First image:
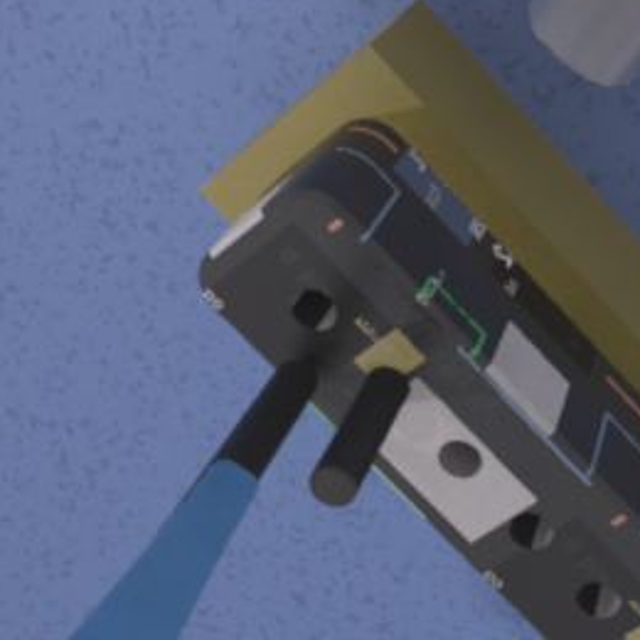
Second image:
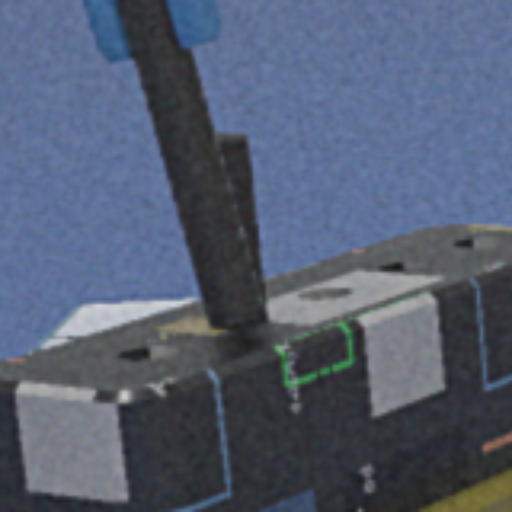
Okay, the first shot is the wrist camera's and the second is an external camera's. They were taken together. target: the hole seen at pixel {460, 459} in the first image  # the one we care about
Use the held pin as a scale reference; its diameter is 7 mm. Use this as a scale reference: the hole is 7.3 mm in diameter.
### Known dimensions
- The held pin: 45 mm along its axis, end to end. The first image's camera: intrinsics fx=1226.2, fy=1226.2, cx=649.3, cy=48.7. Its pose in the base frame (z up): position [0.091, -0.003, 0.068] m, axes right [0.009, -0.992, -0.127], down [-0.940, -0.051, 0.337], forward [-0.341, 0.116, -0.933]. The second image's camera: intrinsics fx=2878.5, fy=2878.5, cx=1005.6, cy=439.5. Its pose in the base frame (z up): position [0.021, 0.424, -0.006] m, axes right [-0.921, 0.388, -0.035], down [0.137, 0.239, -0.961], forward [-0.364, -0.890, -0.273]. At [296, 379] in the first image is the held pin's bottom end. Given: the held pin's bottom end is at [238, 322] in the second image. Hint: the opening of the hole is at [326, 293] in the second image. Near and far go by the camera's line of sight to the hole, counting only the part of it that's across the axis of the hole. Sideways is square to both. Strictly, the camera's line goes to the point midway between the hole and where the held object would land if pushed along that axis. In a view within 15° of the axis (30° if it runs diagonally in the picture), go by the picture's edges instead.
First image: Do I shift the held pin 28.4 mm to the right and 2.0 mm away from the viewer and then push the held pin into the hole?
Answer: Not yet. Tilt the held pin's tail end 10 degrees away from the viewer, pivoting on its tip. Then make that move, and guide it straight in.
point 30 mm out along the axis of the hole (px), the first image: [400, 603]
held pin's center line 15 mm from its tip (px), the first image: [263, 428]
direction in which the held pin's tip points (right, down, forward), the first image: [0.03, -0.20, 0.98]
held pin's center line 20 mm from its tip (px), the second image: [193, 163]
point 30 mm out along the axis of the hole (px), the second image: [302, 67]
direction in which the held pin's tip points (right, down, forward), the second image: [0.21, 0.95, 0.24]
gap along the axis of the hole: 3.1 mm
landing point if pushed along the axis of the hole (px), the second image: [241, 346]
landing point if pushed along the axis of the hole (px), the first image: [304, 368]
